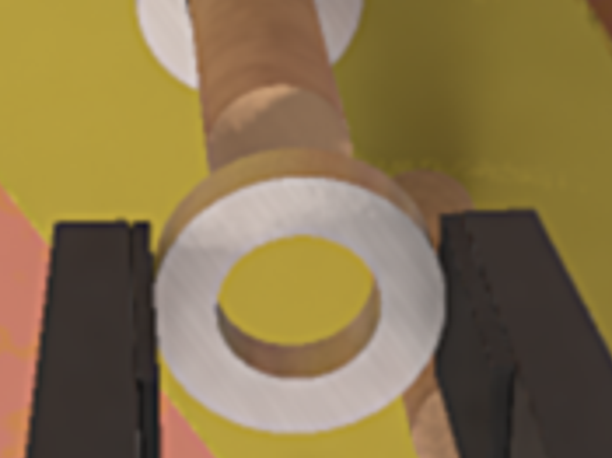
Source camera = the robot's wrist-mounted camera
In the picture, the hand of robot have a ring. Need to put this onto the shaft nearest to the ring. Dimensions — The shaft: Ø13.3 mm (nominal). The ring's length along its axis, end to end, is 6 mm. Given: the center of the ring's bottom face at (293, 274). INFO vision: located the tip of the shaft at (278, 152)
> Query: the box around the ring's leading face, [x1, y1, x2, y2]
[152, 146, 433, 395]

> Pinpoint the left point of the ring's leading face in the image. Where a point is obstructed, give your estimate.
(154, 298)

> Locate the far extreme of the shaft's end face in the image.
(290, 215)

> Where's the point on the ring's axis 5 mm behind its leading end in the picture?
(297, 302)

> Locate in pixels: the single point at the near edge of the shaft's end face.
(267, 87)

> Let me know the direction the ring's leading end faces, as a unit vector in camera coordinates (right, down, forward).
[0.01, -0.42, 0.91]

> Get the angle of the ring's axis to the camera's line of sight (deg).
29°

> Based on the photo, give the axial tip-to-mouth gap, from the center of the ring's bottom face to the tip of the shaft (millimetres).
16.3 mm

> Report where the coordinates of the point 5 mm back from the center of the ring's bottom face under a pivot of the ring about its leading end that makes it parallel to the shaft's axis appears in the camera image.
(298, 303)

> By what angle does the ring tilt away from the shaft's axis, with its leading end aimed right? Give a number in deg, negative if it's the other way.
0

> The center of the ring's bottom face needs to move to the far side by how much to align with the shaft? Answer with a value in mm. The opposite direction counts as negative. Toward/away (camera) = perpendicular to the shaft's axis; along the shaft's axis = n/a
-3.8

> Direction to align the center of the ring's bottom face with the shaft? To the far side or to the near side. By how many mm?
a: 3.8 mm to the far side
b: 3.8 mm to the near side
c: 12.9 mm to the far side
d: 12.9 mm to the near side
b

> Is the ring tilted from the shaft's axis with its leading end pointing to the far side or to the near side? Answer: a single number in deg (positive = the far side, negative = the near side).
+1

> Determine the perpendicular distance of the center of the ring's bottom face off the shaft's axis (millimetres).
3.9 mm
